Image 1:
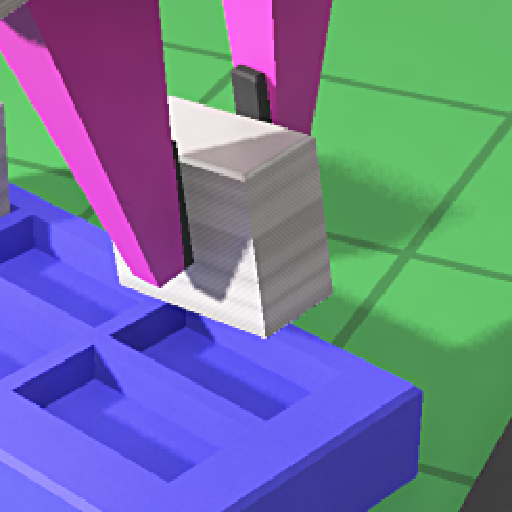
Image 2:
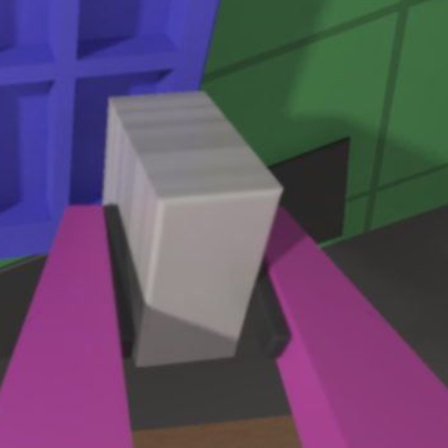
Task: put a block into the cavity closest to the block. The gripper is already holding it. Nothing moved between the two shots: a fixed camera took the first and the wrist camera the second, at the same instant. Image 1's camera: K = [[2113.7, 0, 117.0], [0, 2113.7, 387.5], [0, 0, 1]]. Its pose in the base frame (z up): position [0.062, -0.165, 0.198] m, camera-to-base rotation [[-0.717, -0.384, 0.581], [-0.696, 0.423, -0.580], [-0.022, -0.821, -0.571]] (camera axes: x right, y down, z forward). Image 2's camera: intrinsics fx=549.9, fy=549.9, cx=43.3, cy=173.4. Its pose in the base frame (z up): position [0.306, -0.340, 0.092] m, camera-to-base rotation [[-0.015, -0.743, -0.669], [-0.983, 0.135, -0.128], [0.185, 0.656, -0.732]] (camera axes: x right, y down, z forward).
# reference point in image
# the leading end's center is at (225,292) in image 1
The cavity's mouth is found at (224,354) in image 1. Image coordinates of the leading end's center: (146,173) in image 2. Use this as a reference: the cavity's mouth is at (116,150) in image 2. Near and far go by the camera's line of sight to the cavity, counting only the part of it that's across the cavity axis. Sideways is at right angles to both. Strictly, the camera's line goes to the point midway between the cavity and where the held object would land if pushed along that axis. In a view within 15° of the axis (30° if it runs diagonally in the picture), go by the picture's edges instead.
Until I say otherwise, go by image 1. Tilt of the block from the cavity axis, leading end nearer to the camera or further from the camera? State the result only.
nearer

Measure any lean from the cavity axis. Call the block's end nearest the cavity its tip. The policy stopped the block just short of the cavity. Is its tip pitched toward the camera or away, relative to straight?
Its tip is pitched toward the camera.

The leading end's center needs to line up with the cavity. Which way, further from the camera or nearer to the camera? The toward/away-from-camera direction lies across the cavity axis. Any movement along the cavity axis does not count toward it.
nearer

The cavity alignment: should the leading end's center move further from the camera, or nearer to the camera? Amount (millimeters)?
3.1 mm nearer

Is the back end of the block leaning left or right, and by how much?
Left, 8°

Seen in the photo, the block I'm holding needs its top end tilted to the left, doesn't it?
No

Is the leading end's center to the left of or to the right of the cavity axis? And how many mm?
0.1 mm right
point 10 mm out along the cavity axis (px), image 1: (224,298)
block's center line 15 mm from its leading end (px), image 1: (212,205)
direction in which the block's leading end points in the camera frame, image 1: [0.16, 0.83, 0.53]
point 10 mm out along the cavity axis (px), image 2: (133,187)
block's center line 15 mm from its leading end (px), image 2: (174,230)
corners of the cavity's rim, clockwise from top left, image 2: (75,78), (176,68), (149,207), (67,218)
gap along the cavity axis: 9.2 mm
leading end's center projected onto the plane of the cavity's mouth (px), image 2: (130,140)
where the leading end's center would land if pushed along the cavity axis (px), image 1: (224,342)

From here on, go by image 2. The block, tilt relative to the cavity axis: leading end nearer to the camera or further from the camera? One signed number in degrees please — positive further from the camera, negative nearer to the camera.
+8

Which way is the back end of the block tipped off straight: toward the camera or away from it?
The back end is tipped toward the camera.

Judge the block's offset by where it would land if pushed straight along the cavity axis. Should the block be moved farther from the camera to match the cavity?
Yes

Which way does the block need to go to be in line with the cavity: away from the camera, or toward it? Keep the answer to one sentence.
It needs to go away from the camera.
